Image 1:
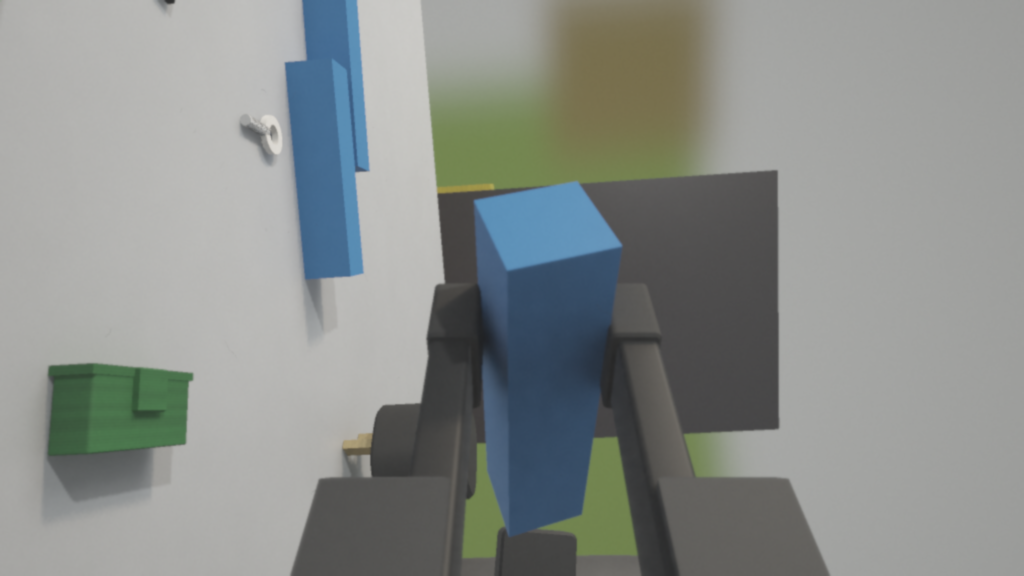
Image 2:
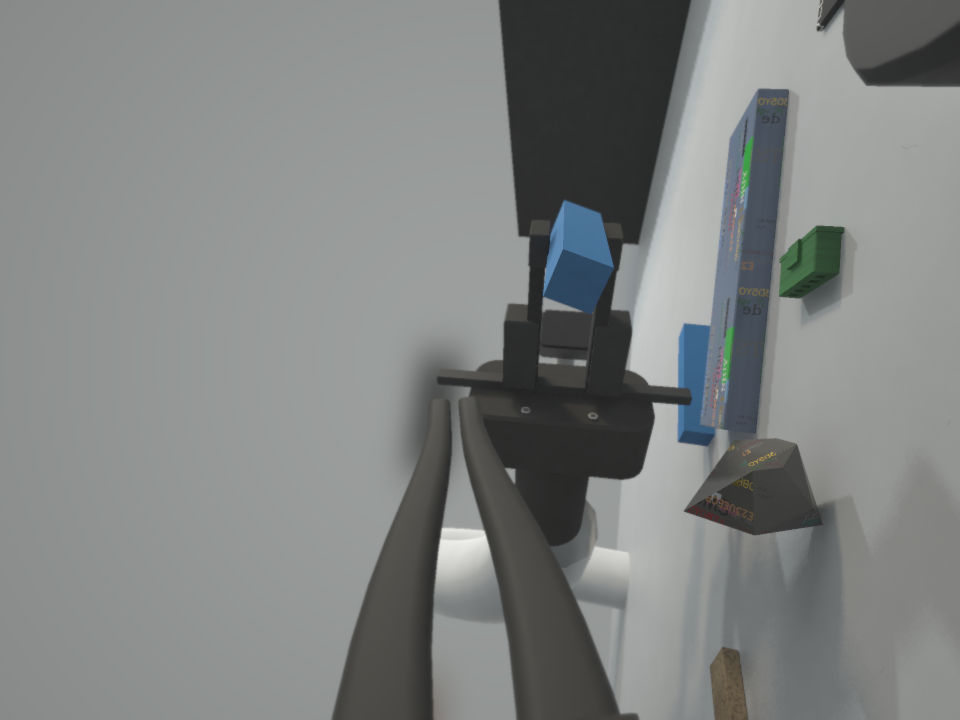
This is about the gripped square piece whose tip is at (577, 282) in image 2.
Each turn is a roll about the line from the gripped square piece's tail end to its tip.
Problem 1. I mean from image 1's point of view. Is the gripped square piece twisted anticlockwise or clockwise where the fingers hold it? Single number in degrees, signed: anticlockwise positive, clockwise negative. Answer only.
18

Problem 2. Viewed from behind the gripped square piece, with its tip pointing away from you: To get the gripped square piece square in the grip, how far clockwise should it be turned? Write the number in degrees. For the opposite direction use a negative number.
18
